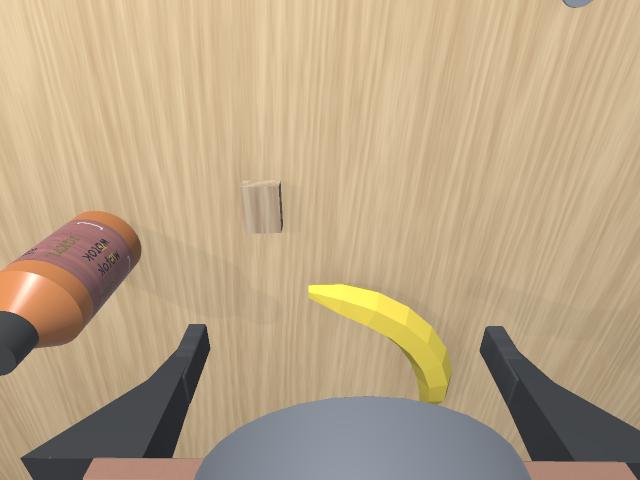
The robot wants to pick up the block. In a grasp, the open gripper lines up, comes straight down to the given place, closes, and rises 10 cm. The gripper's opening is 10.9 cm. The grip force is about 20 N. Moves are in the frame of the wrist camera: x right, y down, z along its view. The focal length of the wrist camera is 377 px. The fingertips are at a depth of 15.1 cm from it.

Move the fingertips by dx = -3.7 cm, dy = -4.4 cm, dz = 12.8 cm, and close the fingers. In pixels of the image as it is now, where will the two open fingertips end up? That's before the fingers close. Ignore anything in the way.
[210, 233] and [357, 234]

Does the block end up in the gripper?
No.
